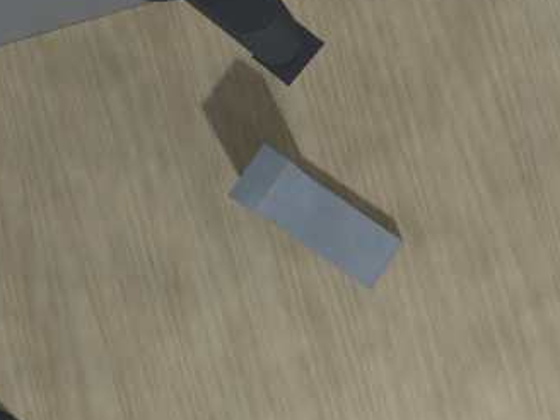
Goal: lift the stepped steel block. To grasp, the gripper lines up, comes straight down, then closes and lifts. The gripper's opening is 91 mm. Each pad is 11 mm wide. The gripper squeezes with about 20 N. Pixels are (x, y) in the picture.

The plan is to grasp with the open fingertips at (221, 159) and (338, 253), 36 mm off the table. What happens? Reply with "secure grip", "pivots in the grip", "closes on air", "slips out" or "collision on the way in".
secure grip
